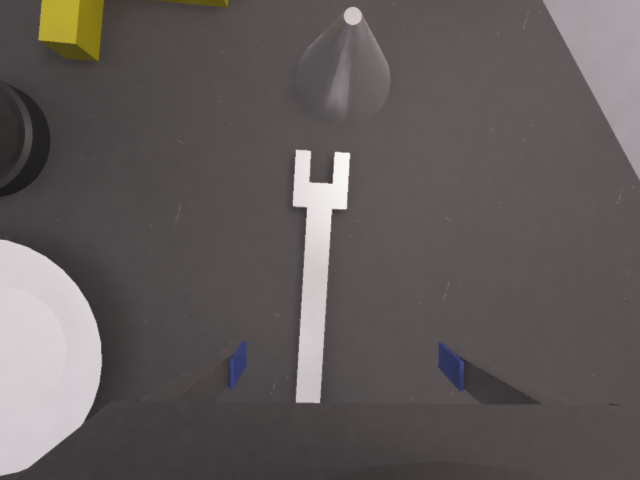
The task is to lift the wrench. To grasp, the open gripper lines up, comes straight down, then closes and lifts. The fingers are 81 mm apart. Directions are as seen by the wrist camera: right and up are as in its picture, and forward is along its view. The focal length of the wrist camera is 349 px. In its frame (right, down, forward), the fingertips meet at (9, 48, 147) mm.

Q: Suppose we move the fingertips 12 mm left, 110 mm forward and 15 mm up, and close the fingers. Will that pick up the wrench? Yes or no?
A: No
